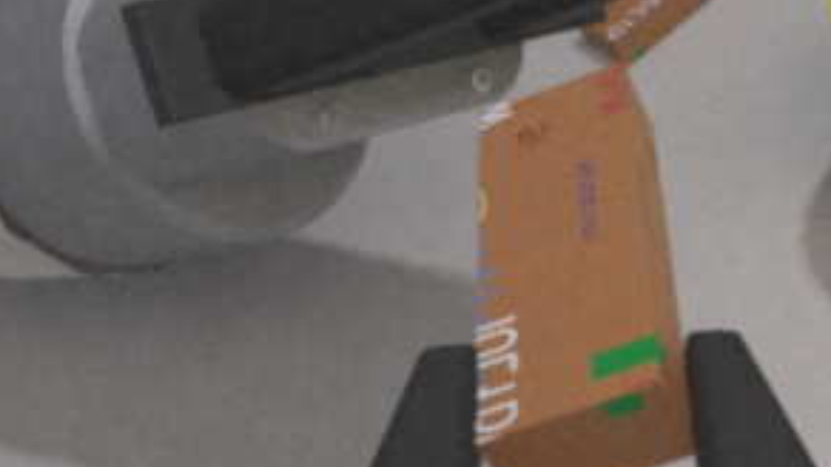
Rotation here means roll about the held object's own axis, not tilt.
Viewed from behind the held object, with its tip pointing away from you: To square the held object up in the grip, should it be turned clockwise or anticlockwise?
Clockwise
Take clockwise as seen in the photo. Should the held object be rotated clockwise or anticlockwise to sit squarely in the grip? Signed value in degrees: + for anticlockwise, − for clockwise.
-20
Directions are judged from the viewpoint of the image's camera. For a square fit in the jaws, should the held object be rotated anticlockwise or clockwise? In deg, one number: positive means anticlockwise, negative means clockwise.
-20
